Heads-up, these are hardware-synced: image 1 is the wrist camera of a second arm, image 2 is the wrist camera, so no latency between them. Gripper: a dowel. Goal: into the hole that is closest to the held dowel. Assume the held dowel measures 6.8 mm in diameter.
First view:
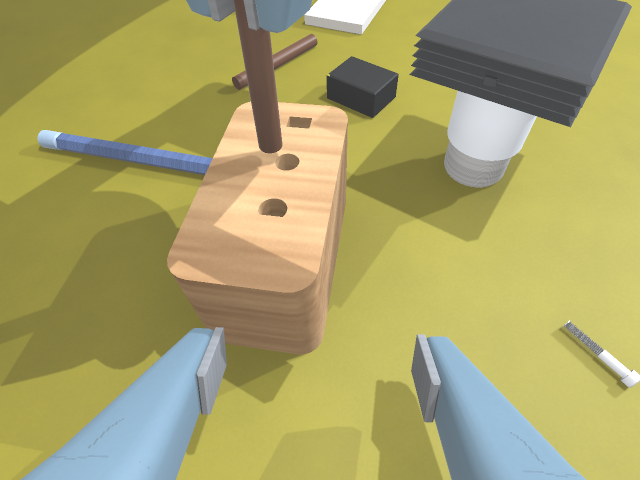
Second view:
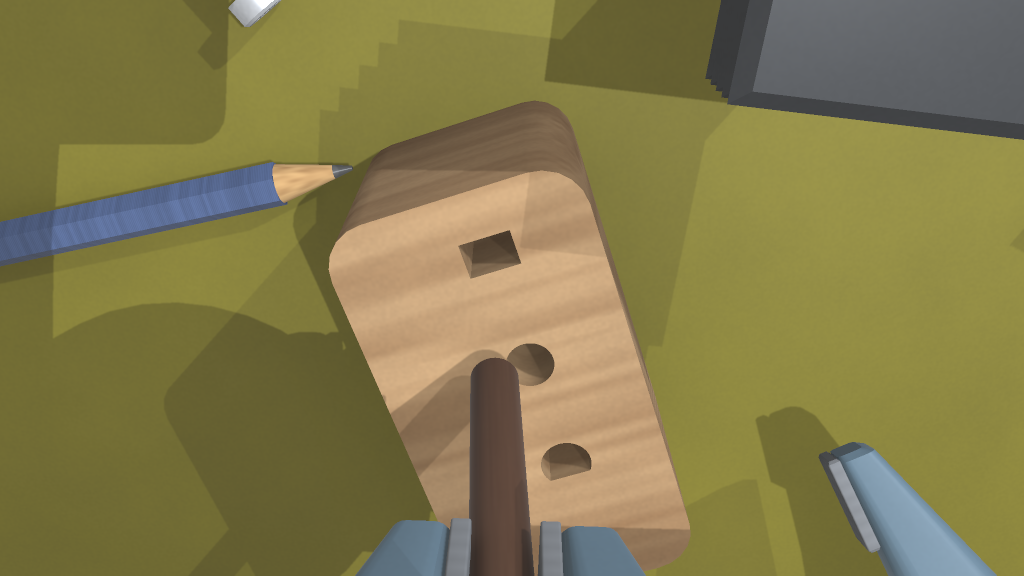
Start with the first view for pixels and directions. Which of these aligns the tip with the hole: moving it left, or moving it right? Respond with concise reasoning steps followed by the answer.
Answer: Tip at (270, 145), hole at (287, 161)
Gap along the axis ≈ 4.3 mm
Pushed straight in, it lands at (272, 156)
Its miss has a component of 13.6 px left
Scale that way ≈ 3.4 px/mm
Offset = 13.6 / 3.4 = 4.0 mm
Final answer: Right
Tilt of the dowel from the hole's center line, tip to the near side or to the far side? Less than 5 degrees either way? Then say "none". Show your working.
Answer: If it were straight, the dowel would be seen about 50° from end-on
It's seen about 48° from end-on
Its tail end leans 50 - 48 = 2° to the near side, so its tip points to the far side
Final answer: none
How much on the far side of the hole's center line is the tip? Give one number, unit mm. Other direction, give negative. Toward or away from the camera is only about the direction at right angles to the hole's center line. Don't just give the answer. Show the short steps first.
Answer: The first view: tip at (270, 145), hole at (287, 161)
The second view: tip at (494, 378), hole at (530, 364)
Let g be the gap along the axis, d the offset away from the first view's camera, and s the offset to the right in the first view
s ≈ -4.0 mm
In the first view it looks 5.3 mm out along the axis: 0.73 g + 0.68 d + 0.02 s = 5.3
In the second view it looks 1.8 mm out along the axis: 0.49 g - 0.72 d - 0.49 s = 1.8
Solving: g = 4.4 mm, d = 3.2 mm
Final answer: 3.2
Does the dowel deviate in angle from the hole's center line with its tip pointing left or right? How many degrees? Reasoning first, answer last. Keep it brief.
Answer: Tip at (270, 145)
30 mm back along its center line: (256, 45)
If it were straight, that would be at (253, 43)
The difference has a component of 2.7 px right
At about 4.39 px/mm, that's 2.7 / 4.39 = 0.6 mm
Its tail end leans asin(0.6 / 30) = 1° that way, so its tip points left
Final answer: Left, 1 degree
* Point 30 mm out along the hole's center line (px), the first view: (274, 66)
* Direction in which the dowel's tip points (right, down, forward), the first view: [0.00, 0.58, 0.81]
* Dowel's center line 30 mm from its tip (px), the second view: (499, 512)
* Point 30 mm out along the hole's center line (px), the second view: (535, 489)
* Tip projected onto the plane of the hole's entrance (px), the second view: (494, 363)
